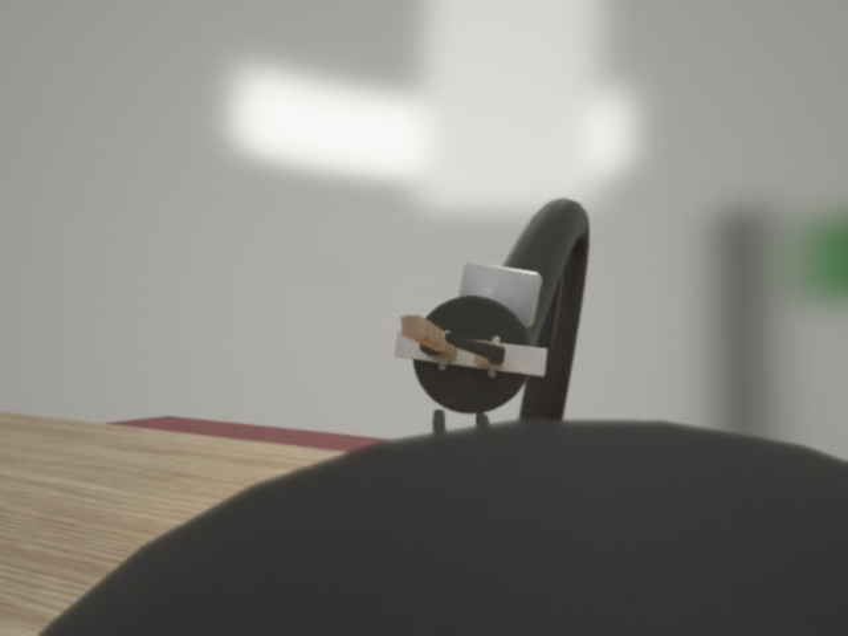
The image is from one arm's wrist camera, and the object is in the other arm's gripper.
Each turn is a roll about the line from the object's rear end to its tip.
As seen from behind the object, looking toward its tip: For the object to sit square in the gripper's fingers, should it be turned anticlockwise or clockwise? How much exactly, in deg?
9° anticlockwise

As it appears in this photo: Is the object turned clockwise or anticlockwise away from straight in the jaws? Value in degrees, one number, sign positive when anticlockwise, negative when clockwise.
9
